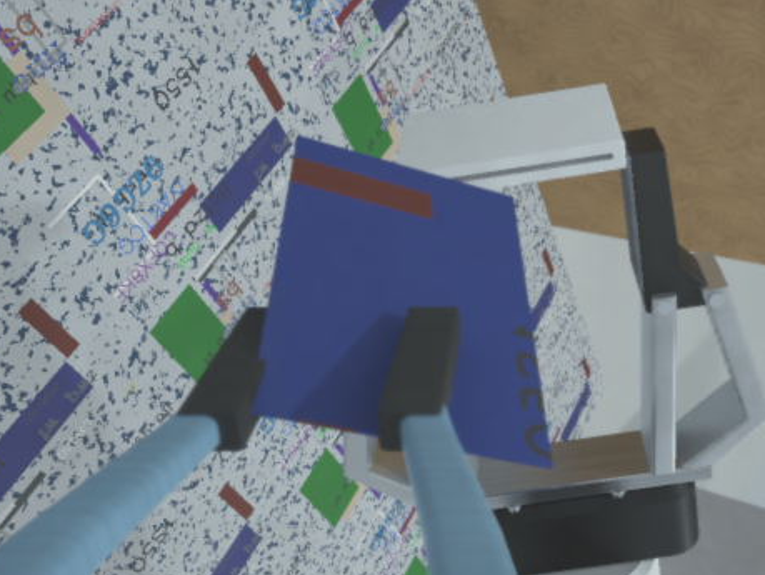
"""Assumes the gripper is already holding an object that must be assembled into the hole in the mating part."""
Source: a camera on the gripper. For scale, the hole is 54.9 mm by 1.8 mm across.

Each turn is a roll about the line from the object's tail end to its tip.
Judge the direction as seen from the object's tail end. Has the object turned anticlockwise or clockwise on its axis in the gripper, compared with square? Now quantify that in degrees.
23 degrees clockwise

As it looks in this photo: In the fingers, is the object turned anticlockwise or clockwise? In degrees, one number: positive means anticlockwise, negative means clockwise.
-23
